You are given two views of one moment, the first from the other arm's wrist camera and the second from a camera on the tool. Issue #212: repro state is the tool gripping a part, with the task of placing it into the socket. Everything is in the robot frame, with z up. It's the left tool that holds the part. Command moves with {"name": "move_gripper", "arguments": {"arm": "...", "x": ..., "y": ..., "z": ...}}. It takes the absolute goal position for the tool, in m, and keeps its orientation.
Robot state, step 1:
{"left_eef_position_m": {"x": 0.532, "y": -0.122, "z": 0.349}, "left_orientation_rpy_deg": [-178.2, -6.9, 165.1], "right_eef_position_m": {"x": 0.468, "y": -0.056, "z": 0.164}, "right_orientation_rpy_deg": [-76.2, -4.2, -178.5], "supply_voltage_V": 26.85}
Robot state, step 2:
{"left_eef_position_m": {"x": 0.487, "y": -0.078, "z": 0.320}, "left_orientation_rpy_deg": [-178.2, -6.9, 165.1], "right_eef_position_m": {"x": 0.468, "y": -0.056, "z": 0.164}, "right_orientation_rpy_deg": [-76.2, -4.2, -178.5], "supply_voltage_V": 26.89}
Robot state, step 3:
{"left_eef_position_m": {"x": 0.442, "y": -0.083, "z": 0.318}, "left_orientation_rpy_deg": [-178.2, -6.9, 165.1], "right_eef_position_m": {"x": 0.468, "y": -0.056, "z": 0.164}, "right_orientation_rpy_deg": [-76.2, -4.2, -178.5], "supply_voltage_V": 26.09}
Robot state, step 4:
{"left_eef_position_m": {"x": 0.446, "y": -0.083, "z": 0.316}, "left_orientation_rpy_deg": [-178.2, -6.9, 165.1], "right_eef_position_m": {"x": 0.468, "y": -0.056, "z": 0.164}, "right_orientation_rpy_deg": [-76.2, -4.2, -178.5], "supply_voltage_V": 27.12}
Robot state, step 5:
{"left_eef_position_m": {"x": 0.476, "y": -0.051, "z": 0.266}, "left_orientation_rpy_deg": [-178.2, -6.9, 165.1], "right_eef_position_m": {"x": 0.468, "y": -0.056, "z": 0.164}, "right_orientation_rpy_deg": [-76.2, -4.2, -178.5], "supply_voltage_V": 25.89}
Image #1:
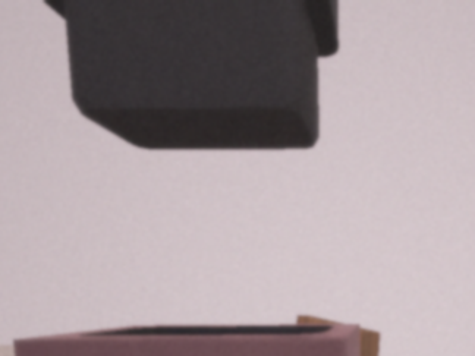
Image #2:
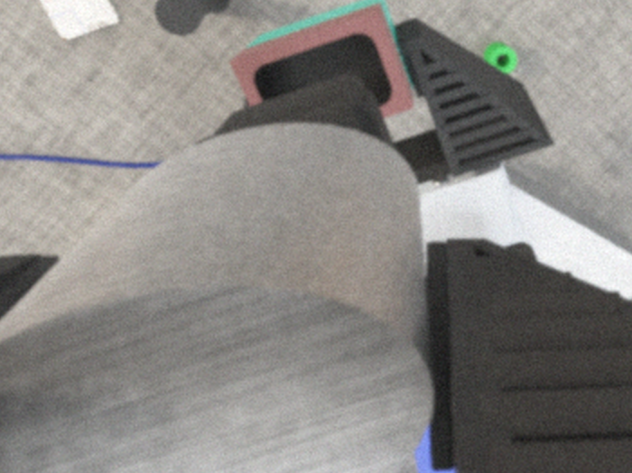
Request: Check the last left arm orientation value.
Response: [-178.2, -6.9, 165.1]
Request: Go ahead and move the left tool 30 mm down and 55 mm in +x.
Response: {"name": "move_gripper", "arguments": {"arm": "left", "x": 0.531, "y": -0.051, "z": 0.236}}
